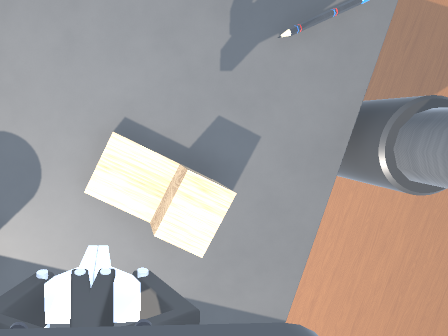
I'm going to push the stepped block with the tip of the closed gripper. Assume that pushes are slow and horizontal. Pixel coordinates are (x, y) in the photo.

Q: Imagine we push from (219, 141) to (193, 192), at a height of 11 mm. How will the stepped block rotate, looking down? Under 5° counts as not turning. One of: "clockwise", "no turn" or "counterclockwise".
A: clockwise

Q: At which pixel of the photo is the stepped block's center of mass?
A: (170, 197)
